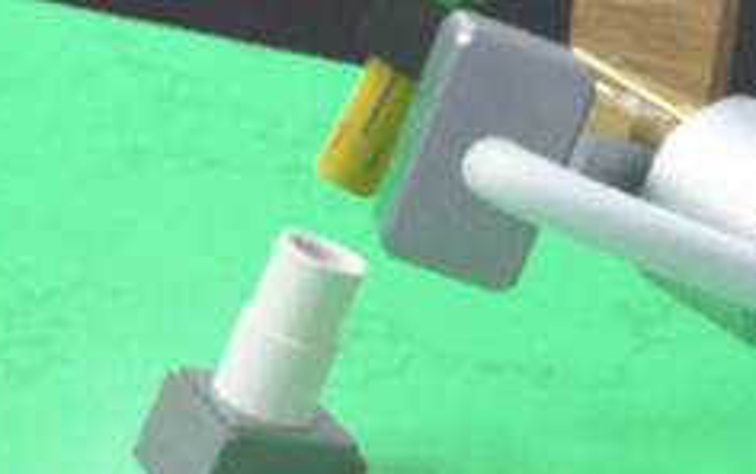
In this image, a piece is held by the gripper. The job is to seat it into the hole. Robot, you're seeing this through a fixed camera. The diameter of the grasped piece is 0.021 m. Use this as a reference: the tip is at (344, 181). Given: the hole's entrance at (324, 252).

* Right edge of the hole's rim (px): (357, 266)
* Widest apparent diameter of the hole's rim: 72 px
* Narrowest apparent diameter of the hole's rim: 19 px
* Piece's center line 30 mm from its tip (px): (390, 97)
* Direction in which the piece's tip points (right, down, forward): [-0.47, 0.78, 0.41]
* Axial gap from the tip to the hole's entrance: 22.3 mm
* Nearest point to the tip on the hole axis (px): (351, 186)
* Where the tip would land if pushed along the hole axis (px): (317, 246)
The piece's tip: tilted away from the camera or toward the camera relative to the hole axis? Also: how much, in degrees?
Away, 4 deg
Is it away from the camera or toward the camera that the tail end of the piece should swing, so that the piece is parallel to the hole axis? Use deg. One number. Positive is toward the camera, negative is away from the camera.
-4
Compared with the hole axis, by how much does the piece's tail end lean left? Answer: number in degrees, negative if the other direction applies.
-6
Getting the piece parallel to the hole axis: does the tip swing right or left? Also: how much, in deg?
Right, 6 deg
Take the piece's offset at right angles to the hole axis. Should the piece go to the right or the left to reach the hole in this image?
The right
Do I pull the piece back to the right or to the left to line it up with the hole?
right
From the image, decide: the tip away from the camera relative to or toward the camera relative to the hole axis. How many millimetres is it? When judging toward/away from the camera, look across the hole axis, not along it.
Hard to tell from this view: probably between 0.0 mm and 16.0 mm away. A closer look or another angle would help.
